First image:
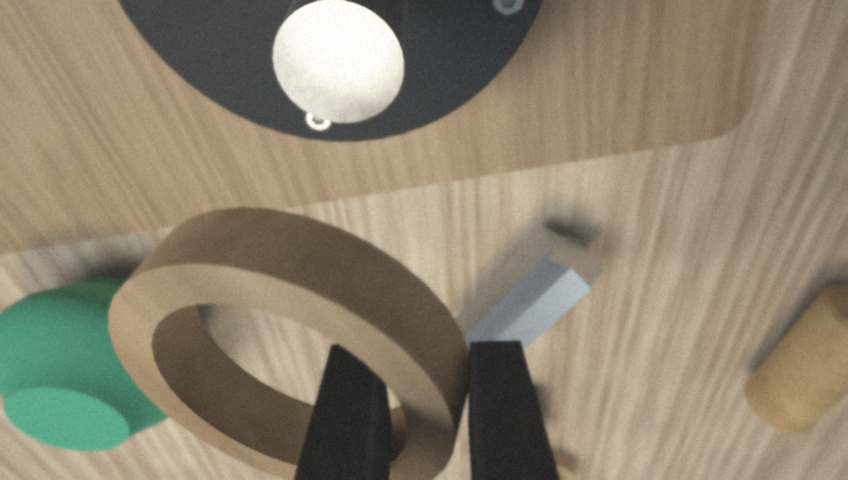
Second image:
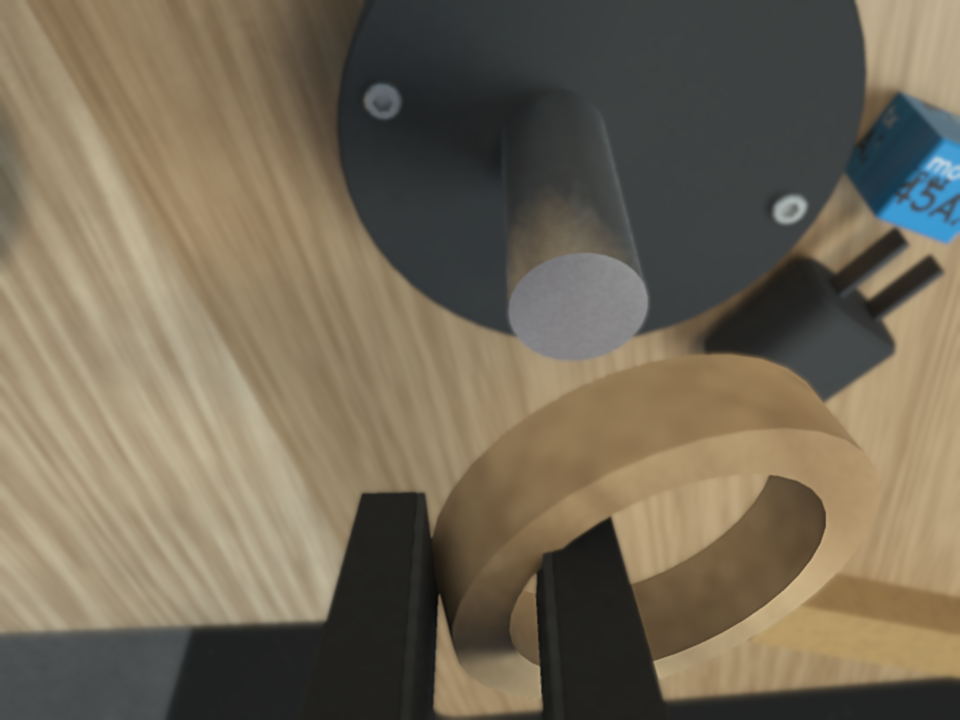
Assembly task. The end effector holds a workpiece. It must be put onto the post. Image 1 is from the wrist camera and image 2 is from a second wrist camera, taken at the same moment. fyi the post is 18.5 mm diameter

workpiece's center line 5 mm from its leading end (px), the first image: (289, 376)
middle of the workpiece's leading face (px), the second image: (631, 507)
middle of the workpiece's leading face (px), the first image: (309, 337)
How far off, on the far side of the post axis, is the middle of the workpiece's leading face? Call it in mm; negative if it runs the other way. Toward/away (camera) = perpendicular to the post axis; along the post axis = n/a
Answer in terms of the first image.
10.9
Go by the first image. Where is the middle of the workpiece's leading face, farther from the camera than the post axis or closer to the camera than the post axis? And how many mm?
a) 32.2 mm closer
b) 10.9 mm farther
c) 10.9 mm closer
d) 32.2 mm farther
b
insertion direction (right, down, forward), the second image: [0.00, -0.68, 0.73]
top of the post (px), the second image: (577, 310)
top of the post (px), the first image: (338, 65)
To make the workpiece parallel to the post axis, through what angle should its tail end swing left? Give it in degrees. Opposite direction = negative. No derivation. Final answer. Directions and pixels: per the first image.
-14
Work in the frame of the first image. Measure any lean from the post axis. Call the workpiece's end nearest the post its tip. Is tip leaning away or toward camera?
toward
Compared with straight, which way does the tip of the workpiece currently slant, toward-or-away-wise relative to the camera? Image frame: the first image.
Toward the camera
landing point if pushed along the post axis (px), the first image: (346, 134)
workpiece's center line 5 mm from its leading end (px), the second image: (655, 556)
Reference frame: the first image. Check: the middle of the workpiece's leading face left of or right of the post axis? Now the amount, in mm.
right, 3.2 mm
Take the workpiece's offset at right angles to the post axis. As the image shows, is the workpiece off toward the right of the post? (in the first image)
Yes
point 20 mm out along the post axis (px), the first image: (320, 141)
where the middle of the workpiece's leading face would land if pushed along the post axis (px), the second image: (584, 238)
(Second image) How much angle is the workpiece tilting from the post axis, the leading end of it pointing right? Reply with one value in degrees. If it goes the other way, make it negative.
-15
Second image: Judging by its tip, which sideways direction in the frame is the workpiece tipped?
Left
